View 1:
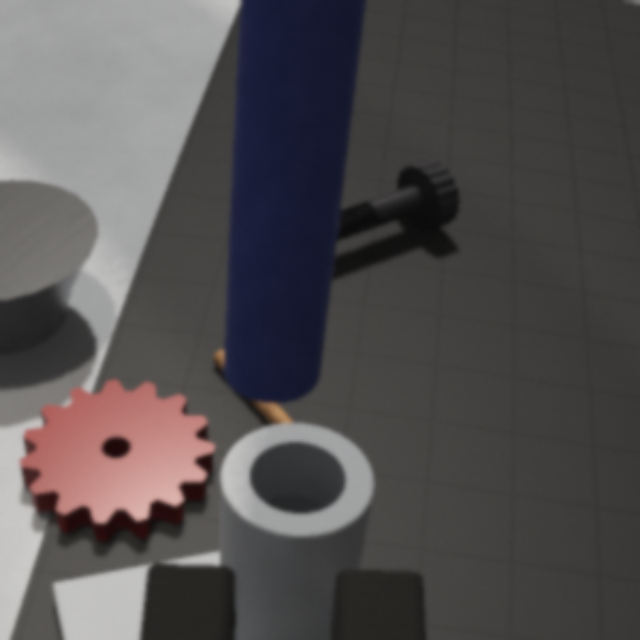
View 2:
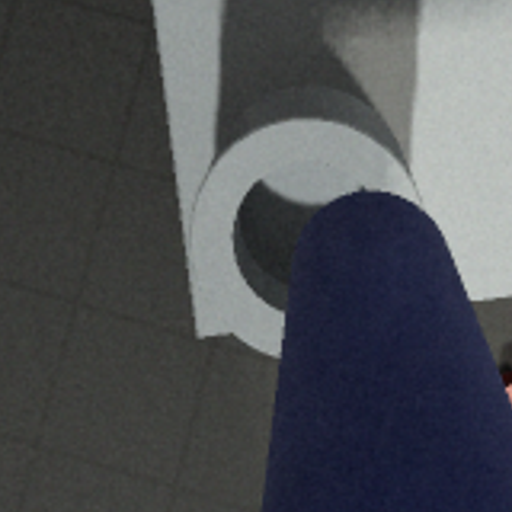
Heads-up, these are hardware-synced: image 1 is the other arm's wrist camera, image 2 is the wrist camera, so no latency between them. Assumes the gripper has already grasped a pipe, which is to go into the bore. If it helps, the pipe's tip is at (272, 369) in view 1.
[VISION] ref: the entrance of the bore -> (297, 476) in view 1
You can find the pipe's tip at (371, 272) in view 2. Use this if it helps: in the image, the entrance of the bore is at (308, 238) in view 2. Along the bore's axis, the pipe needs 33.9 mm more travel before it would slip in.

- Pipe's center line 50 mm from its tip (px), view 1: (290, 145)
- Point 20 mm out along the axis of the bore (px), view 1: (304, 410)
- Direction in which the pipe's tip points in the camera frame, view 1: [-0.08, 0.57, 0.82]
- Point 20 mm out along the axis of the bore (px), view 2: (307, 268)
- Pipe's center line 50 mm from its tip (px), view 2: (387, 393)
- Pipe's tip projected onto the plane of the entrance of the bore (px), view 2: (363, 221)
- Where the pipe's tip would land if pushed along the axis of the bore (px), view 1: (264, 487)

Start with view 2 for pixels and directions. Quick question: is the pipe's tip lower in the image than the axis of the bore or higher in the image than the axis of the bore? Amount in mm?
Higher, 2.4 mm

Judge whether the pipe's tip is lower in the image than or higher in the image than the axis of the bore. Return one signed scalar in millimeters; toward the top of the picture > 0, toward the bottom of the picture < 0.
2.4

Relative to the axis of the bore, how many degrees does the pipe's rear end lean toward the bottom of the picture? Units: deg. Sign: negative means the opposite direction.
0

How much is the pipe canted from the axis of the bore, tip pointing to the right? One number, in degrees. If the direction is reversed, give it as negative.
0

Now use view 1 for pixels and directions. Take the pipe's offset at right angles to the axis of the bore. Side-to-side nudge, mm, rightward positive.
6.8 mm

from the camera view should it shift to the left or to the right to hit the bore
to the right
